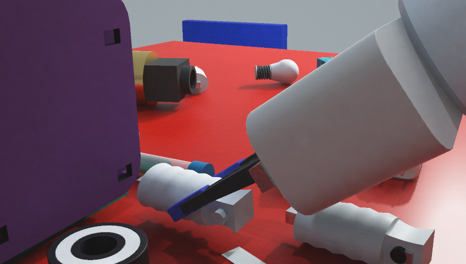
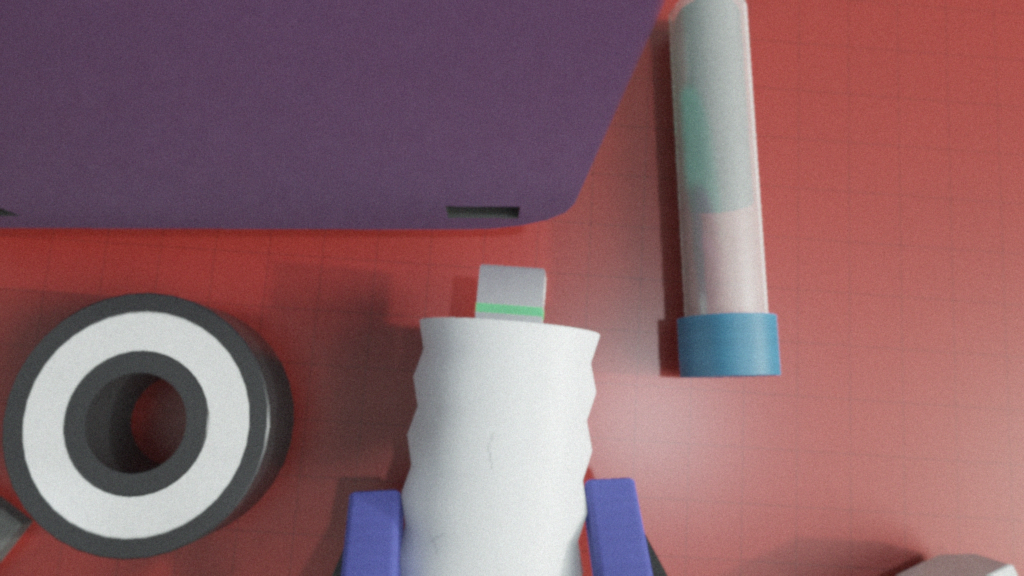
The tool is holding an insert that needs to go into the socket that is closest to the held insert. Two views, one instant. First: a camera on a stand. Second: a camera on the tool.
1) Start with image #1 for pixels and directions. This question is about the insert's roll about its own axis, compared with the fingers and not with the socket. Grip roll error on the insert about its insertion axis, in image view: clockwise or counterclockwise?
counterclockwise

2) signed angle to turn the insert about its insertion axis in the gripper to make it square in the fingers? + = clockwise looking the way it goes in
+6.1°

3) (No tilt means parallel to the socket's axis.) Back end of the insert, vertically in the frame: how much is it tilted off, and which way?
2.6°, down

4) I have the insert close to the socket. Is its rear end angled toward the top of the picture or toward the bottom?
Bottom

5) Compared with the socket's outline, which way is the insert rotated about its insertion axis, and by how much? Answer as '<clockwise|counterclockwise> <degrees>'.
counterclockwise 6.1

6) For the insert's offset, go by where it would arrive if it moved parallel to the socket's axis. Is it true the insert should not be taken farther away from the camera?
Yes

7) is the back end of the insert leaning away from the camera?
no

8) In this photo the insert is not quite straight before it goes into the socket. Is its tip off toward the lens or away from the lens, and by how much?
Away from the lens, 4.4°

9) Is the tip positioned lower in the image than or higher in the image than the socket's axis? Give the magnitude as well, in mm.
2.0 mm lower

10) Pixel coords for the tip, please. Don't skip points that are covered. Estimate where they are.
[143, 180]

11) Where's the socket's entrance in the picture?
[124, 172]

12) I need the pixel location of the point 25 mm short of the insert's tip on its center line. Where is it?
[179, 191]

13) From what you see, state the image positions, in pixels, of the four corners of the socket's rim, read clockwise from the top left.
[117, 169], [131, 162], [132, 175], [118, 182]

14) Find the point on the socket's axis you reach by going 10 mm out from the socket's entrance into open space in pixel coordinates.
[139, 176]

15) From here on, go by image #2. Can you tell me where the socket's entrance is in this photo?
[483, 212]

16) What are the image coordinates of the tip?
[514, 269]

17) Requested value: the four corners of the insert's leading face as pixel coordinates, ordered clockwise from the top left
[481, 264], [543, 268], [545, 275], [486, 270]

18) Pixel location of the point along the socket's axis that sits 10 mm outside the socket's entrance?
[482, 276]

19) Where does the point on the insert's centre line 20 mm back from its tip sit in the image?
[503, 395]

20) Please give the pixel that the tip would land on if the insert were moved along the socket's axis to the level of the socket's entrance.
[513, 220]

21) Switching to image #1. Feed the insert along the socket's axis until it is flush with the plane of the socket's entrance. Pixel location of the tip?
[131, 178]

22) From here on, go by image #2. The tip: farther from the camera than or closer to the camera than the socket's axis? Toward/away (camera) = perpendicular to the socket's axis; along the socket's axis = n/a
Farther
